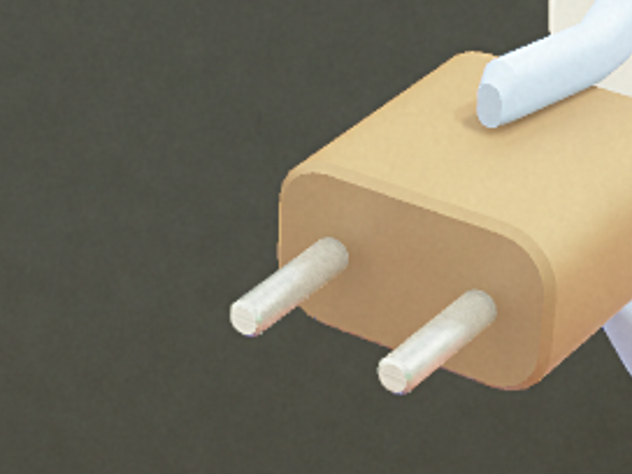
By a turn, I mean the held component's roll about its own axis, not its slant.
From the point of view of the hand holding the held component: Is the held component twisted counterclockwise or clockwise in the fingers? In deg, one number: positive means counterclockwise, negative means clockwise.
6
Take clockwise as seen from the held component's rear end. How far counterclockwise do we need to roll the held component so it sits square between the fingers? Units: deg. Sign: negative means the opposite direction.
-6
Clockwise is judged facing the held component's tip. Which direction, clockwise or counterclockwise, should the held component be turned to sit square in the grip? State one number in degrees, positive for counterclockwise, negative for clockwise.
6
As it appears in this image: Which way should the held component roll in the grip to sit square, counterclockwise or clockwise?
Counterclockwise
